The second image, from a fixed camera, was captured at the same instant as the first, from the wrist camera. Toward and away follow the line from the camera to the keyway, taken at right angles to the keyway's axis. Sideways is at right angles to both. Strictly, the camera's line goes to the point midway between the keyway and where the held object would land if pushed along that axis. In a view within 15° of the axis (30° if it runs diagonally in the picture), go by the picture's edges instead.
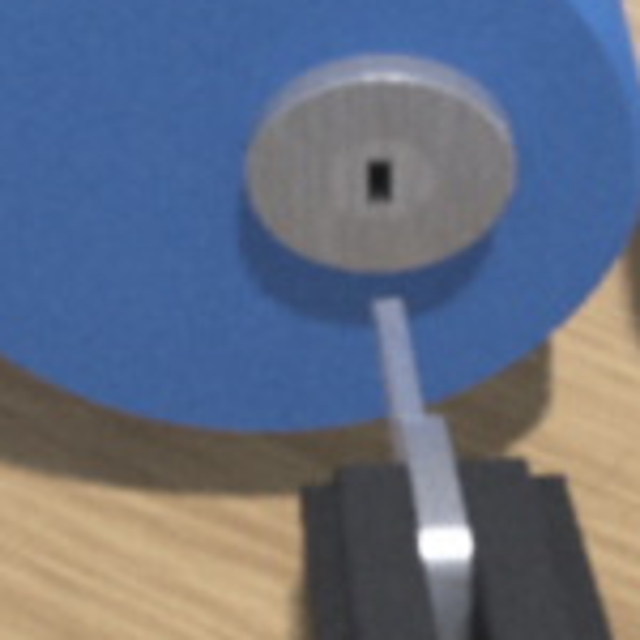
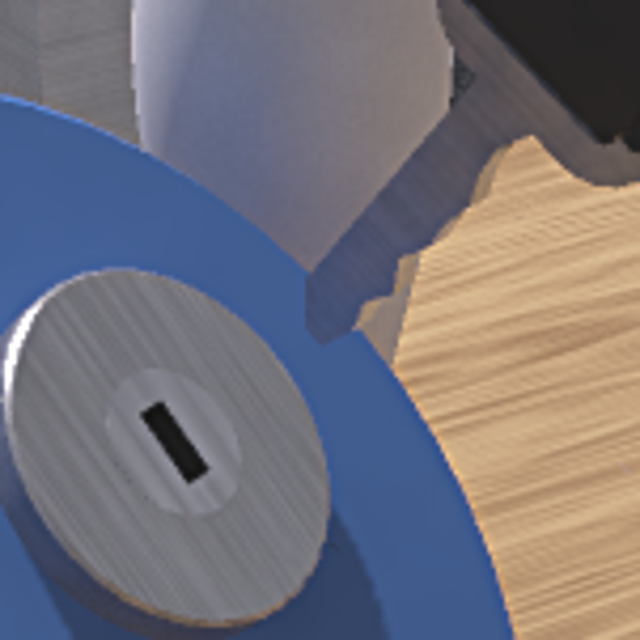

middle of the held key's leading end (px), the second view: (322, 331)
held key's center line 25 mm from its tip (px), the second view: (524, 100)
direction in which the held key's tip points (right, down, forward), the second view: [-0.46, 0.55, 0.70]
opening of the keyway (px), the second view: (174, 442)
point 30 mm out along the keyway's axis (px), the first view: (387, 389)
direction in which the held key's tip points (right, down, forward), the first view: [0.00, -0.56, 0.83]
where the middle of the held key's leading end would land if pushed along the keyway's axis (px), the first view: (378, 180)
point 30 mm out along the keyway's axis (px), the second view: (417, 263)
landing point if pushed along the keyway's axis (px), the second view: (173, 441)

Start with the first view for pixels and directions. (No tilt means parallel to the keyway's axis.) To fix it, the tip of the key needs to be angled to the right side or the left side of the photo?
It needs to be angled to the right side.

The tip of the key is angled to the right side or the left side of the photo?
It is angled to the left side.

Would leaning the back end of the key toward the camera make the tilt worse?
Yes

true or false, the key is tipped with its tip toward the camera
false
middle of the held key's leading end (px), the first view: (384, 307)
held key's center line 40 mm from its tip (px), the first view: (438, 605)
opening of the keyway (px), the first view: (378, 181)
